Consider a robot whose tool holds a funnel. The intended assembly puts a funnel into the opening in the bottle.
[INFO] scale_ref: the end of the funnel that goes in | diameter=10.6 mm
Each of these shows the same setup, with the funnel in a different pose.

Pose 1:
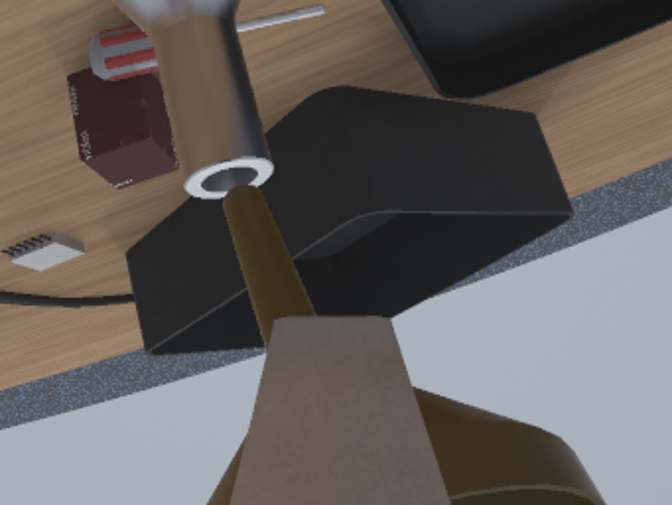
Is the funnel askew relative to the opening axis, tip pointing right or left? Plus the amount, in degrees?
3° left
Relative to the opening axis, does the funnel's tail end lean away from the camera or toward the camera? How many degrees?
30° toward
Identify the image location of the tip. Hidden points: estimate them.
(243,201)
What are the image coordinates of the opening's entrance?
(229,179)
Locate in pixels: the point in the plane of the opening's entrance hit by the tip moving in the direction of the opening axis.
(234,168)
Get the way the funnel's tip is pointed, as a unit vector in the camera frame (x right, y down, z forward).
[-0.26, -0.50, 0.83]

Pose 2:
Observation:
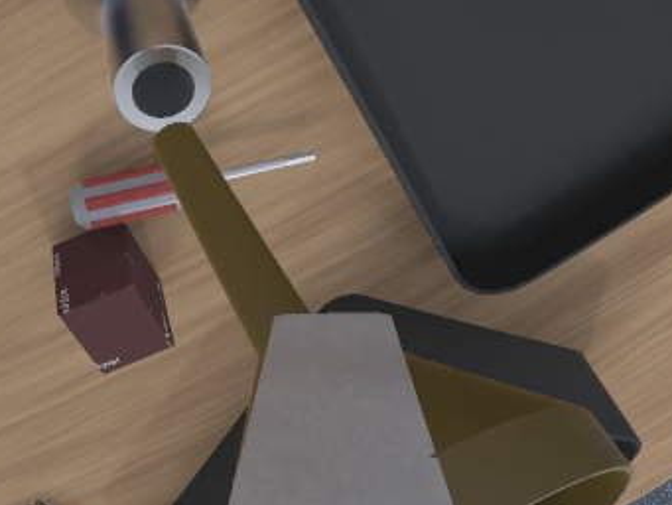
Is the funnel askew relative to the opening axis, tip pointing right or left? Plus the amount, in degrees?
10° left
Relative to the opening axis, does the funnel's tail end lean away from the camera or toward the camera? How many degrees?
13° away
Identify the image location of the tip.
(173,139)
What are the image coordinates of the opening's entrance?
(163,90)
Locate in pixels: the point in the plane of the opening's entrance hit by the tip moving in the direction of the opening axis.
(166,112)
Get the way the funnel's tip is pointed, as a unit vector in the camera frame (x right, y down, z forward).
[-0.45, -0.61, 0.65]

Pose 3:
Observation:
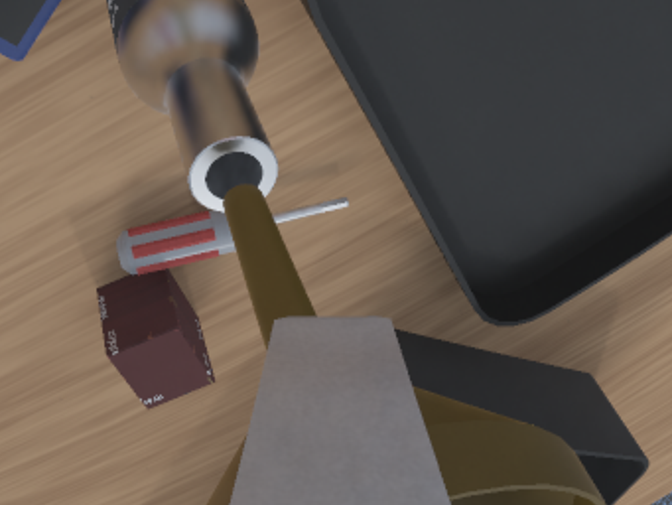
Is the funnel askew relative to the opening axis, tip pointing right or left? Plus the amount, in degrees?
0°
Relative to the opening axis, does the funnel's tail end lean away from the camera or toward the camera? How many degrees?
0°
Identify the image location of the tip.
(243,201)
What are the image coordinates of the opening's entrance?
(234,176)
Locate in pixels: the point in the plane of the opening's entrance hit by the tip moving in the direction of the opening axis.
(234,176)
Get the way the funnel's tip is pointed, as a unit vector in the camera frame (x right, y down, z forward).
[-0.26, -0.50, 0.83]

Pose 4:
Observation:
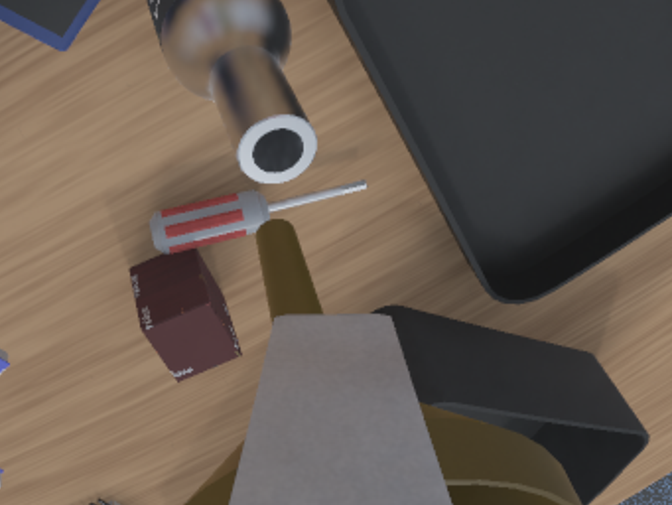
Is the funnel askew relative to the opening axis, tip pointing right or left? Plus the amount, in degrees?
4° right
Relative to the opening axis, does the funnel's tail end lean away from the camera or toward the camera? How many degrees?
7° toward
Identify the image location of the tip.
(275,235)
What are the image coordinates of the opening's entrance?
(278,151)
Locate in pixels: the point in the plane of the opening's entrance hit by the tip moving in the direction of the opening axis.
(246,163)
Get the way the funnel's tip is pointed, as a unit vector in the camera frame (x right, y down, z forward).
[-0.16, -0.42, 0.89]

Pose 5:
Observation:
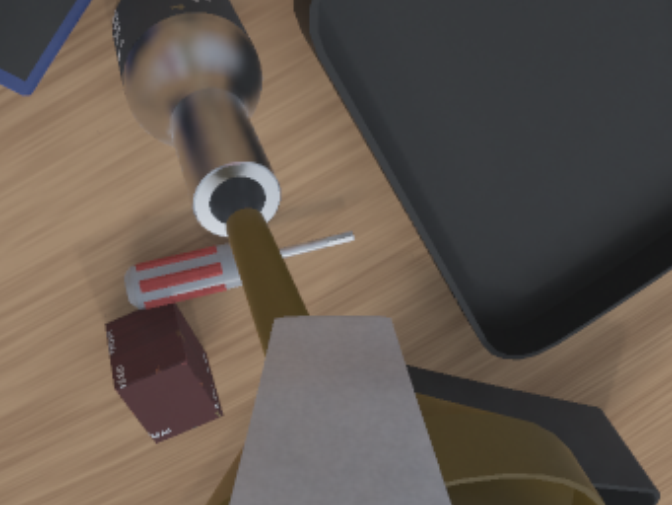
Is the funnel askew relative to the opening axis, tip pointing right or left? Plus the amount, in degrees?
0°
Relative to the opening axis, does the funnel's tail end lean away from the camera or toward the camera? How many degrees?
0°
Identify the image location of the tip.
(245,225)
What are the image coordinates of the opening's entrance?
(237,201)
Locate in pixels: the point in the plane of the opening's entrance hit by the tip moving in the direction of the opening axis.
(237,202)
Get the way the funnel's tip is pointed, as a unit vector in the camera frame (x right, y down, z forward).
[-0.26, -0.44, 0.86]

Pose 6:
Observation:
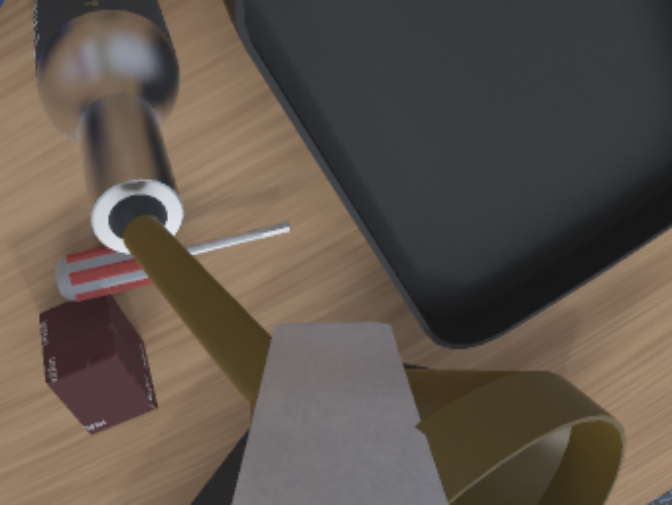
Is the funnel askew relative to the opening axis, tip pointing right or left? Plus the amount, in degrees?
18° left
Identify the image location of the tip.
(141,233)
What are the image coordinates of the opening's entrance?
(138,218)
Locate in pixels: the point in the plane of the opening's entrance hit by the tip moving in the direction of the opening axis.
(136,210)
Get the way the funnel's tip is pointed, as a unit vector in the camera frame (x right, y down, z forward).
[-0.56, -0.41, 0.72]

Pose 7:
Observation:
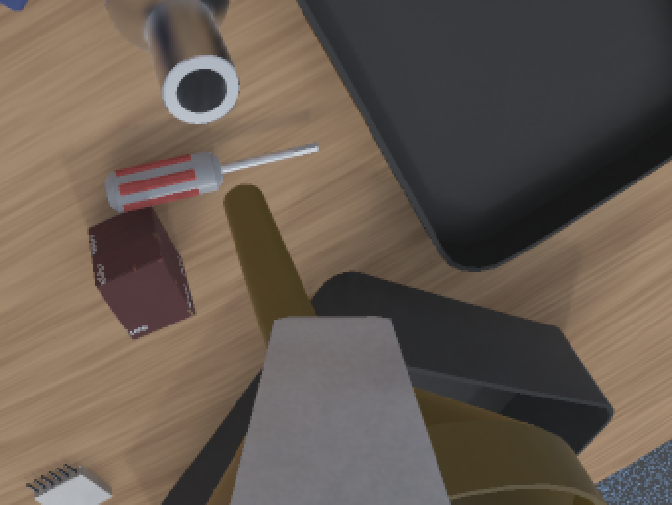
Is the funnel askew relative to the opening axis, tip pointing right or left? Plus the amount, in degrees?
0°
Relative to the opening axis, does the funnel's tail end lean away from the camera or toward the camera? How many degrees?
0°
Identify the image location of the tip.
(243,201)
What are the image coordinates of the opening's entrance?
(201,91)
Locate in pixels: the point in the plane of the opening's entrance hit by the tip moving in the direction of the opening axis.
(203,91)
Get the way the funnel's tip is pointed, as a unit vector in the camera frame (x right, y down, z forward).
[-0.26, -0.49, 0.83]

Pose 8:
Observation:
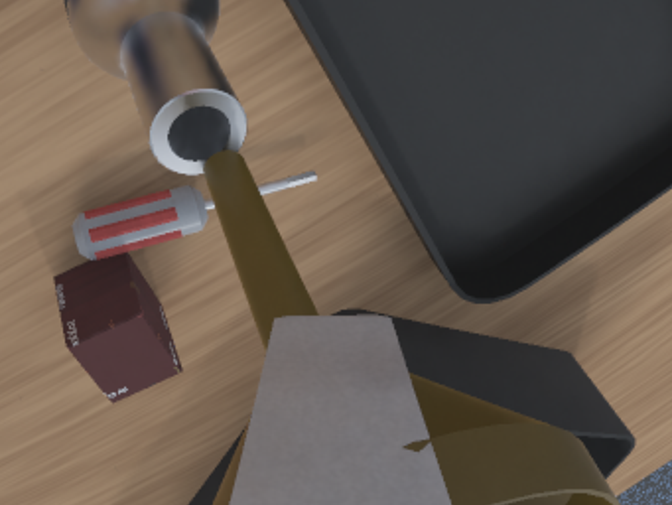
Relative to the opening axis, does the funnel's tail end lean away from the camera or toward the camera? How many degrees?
5° away
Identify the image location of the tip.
(224,167)
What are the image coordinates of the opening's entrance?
(199,134)
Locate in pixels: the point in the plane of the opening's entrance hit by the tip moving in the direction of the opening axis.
(222,164)
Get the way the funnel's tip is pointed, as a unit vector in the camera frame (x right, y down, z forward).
[-0.31, -0.57, 0.76]
